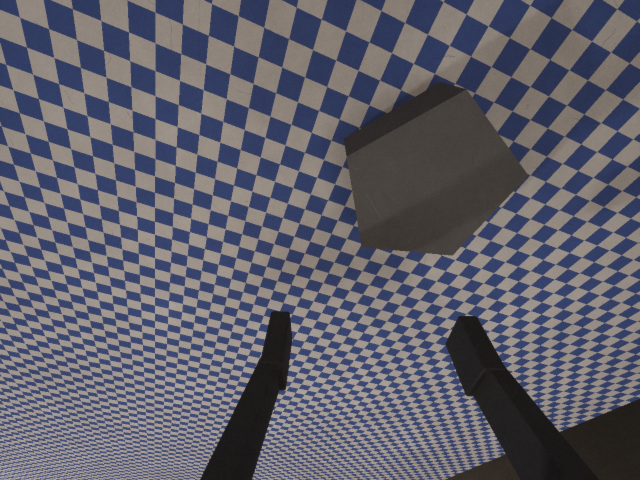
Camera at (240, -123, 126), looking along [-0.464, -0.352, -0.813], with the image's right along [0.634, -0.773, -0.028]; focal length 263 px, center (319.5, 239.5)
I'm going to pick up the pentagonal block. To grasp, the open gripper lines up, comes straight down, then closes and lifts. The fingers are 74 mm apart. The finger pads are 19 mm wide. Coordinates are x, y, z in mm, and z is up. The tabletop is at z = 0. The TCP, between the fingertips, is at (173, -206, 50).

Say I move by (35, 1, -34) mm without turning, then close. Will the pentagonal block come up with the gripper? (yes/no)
yes

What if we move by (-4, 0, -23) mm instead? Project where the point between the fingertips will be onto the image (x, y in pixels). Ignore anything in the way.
(359, 295)
